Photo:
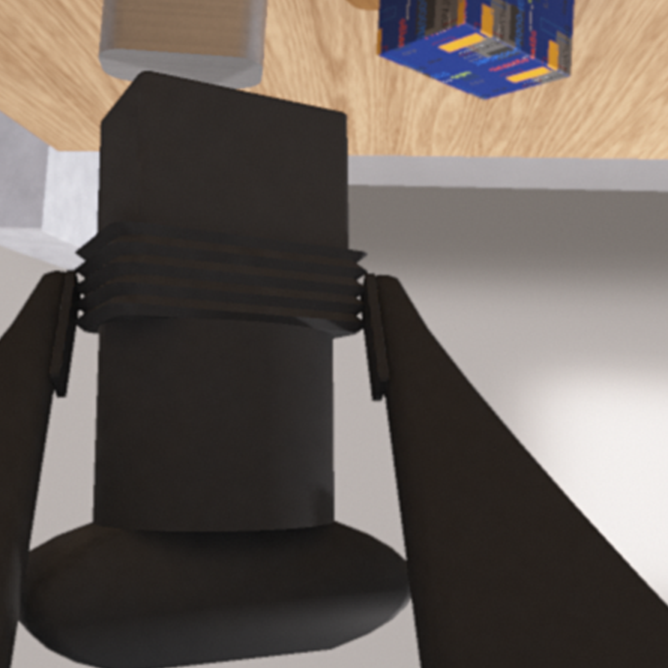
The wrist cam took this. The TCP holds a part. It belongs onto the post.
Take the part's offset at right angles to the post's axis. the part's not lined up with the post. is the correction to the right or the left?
to the left
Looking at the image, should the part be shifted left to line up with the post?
Yes
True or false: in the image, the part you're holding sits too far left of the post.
False
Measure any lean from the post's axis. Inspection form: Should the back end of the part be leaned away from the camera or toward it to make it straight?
The back end should be leaned 5° away from the camera.
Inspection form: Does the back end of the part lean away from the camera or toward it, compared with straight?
The back end leans 5° toward the camera.
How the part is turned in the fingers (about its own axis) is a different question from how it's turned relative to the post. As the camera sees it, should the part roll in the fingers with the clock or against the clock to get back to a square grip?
against the clock
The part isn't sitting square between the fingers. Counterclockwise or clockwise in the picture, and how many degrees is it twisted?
Clockwise, 25°
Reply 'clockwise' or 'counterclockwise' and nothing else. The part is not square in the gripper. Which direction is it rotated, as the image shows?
clockwise
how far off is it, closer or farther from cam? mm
closer, 5 mm
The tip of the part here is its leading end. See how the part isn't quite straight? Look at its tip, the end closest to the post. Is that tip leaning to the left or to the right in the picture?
Left
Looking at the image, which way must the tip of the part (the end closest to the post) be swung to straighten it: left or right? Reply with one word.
right
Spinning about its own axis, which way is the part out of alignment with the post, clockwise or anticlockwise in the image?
It's out clockwise.
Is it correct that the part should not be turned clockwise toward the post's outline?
Yes
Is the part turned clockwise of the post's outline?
Yes.
